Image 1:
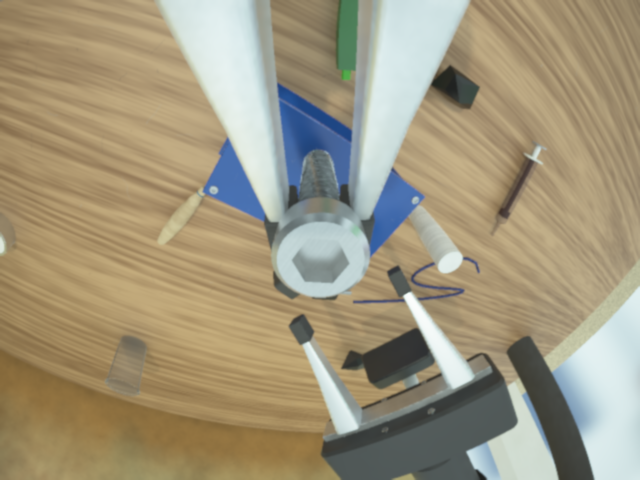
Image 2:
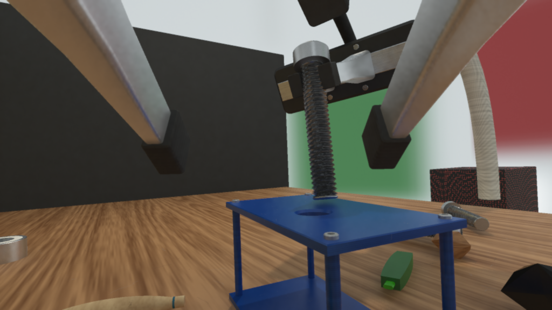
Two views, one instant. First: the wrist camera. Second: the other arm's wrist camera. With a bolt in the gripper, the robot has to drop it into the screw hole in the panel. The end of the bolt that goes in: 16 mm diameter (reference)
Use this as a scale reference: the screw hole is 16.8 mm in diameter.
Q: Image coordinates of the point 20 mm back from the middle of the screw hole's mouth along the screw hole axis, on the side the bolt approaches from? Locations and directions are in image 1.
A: [332, 228]
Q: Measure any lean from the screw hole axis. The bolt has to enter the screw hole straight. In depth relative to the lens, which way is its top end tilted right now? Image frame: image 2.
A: Away from the lens
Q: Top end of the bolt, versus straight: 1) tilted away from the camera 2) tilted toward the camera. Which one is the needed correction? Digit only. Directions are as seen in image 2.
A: 2
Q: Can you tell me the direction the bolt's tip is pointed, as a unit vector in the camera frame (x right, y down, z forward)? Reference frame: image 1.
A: [-0.01, -0.47, 0.88]
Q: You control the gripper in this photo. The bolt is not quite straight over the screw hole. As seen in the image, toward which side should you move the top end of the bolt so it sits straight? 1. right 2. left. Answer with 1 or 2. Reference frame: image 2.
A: 1
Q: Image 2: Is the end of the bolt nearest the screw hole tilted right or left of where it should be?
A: right
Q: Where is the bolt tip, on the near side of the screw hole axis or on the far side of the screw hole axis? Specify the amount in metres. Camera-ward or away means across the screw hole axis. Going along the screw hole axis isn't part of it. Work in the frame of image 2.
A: far side, 0.0316 m
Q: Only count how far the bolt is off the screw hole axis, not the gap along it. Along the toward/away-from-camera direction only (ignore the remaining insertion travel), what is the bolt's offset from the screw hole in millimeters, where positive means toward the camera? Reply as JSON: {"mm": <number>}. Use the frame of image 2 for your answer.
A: {"mm": -31.6}
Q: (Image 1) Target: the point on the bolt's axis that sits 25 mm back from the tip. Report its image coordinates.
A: [318, 175]
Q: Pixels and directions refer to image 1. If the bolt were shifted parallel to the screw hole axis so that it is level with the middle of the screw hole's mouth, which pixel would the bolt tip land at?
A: [317, 161]
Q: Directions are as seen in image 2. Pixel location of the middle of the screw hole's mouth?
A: [313, 212]
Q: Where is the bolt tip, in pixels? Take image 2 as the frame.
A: [325, 198]
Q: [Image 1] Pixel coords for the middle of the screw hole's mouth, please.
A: [326, 209]
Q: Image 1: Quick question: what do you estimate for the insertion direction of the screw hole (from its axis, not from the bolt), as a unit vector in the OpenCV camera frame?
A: [-0.13, -0.59, 0.79]
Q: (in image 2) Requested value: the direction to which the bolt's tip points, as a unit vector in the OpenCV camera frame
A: [0.07, 0.98, -0.21]
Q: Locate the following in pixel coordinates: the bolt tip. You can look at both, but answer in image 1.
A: [318, 163]
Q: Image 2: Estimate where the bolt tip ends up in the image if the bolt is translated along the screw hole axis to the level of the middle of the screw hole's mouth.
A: [325, 202]
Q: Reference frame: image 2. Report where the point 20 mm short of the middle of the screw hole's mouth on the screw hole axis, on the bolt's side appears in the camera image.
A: [311, 172]
